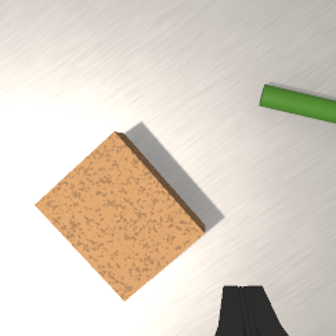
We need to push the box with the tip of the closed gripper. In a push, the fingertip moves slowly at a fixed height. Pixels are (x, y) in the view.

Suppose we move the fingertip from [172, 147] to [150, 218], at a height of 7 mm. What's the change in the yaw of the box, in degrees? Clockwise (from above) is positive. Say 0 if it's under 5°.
22

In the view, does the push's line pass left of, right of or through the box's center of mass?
Right of it

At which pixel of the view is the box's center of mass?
[124, 215]
